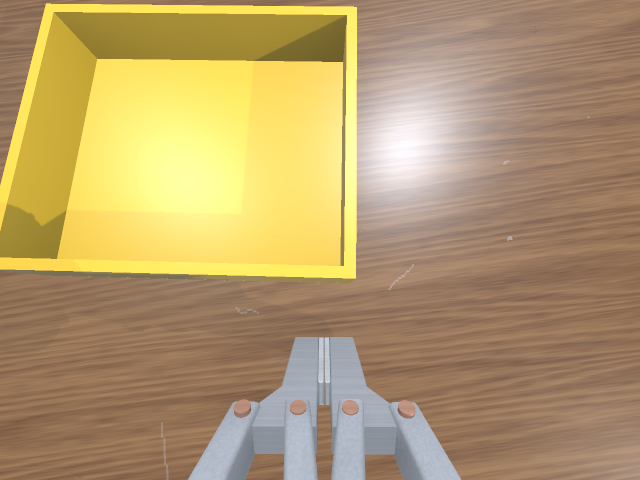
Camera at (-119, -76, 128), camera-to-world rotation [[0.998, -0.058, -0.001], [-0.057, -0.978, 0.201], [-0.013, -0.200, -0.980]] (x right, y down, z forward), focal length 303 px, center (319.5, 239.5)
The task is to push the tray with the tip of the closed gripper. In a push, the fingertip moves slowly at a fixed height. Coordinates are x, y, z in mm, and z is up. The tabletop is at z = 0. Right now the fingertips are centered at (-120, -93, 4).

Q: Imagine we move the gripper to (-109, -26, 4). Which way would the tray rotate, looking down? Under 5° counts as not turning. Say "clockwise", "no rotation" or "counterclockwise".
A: counterclockwise
